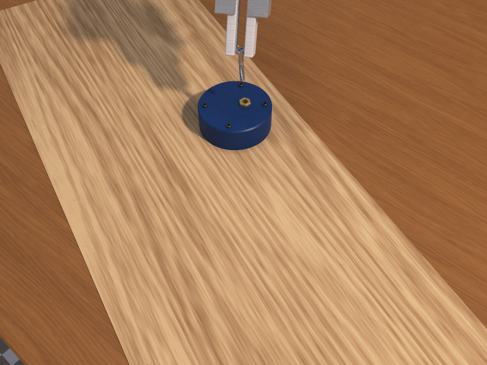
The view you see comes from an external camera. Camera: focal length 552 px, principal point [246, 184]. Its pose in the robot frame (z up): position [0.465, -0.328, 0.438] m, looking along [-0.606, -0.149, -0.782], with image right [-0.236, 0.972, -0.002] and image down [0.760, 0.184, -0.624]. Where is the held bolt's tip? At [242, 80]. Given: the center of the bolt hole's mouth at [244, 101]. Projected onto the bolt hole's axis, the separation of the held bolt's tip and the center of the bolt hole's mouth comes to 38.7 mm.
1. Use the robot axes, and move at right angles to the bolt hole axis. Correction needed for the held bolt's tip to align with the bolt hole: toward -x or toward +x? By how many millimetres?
10.8 mm -x
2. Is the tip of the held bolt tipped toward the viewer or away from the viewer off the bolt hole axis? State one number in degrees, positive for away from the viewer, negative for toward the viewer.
0
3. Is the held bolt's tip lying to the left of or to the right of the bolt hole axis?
left
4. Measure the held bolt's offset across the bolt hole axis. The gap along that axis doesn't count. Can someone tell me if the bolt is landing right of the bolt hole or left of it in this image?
It's landing left of it.
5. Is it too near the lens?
Yes
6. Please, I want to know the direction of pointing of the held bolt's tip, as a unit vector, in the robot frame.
[-0.01, 0.04, -1.00]
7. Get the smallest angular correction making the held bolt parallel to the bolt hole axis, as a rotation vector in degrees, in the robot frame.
[-2, 0, 0]
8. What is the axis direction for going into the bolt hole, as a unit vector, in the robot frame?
[0.00, 0.00, -1.00]
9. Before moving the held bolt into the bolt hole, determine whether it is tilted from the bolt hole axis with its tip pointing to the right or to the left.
right
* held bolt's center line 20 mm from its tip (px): [241, 64]
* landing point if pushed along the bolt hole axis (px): [242, 108]
